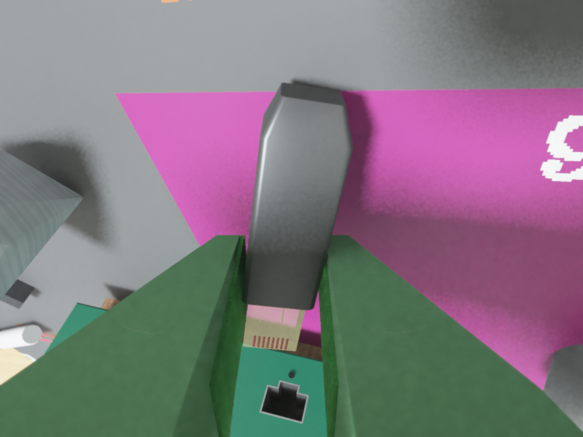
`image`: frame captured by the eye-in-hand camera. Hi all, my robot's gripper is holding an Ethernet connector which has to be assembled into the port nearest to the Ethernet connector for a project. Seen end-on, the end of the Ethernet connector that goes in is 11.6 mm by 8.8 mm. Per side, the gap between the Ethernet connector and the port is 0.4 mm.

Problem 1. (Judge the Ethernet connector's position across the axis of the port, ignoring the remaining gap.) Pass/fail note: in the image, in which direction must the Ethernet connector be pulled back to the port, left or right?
Right
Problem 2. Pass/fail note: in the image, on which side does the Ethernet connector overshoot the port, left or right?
Left
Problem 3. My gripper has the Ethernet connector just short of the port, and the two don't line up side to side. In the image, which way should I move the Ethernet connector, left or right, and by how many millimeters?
Right, 1.7 mm
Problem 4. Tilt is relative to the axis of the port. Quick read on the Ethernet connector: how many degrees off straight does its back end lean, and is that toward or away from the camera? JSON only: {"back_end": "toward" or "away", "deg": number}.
{"back_end": "away", "deg": 16.9}
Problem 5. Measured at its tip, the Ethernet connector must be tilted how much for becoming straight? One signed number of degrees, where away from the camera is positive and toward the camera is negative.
+16.9°
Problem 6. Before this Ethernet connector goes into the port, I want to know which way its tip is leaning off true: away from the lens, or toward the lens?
Toward the lens
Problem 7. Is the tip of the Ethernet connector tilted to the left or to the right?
The tip is tilted to the left.
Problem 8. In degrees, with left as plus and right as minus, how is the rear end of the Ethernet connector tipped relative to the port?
-11.7°
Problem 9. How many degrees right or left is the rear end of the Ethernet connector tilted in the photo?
11.7° right.
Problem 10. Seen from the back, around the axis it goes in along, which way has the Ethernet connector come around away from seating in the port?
Counterclockwise
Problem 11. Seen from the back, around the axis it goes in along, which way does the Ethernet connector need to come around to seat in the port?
Clockwise
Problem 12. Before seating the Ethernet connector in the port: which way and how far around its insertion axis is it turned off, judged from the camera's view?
counterclockwise 13.4°
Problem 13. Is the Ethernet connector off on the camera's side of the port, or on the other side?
the other side
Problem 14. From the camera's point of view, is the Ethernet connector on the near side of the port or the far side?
The far side.
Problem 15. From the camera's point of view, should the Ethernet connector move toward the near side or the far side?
Toward the near side.
